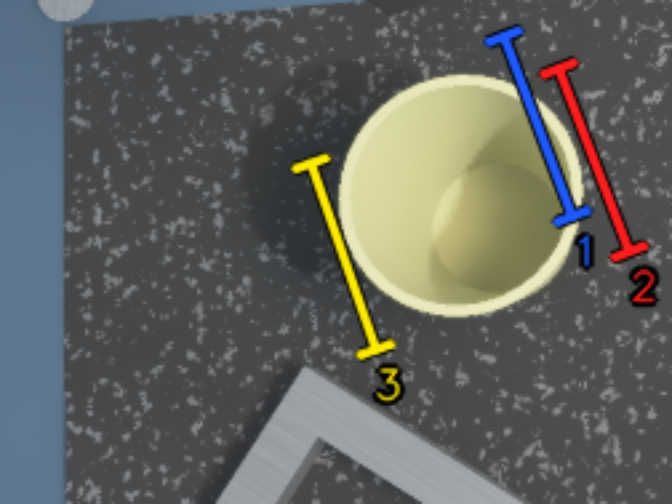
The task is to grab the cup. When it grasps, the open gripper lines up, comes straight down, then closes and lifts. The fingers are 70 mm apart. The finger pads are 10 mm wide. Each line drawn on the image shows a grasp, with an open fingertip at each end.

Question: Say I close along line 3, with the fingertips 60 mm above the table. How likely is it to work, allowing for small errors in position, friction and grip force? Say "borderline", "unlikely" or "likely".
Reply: unlikely
